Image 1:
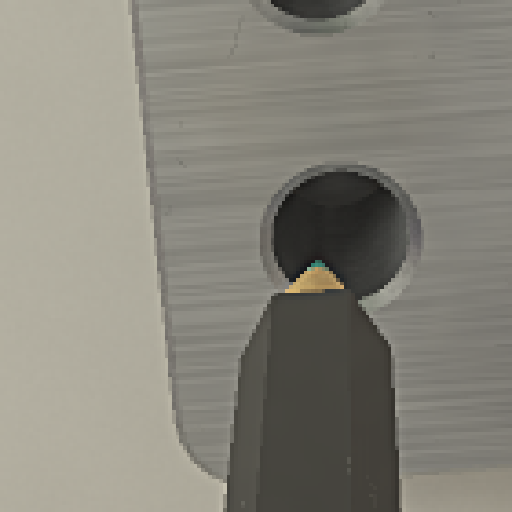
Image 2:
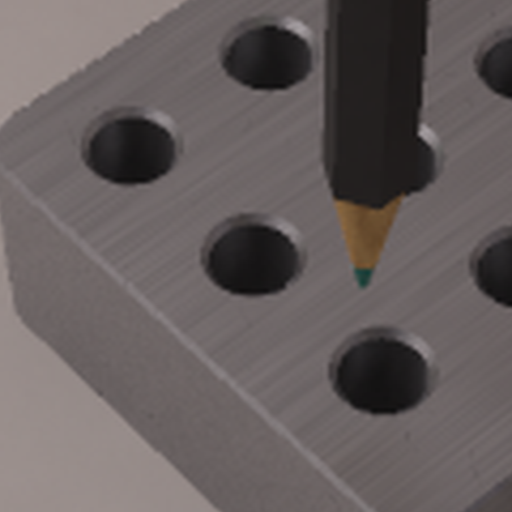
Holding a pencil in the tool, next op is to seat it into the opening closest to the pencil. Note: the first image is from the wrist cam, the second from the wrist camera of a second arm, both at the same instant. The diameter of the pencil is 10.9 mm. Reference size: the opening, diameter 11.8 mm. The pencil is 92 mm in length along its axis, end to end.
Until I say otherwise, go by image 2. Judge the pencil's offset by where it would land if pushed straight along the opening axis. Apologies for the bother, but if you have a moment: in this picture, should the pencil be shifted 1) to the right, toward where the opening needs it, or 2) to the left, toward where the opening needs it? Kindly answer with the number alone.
1
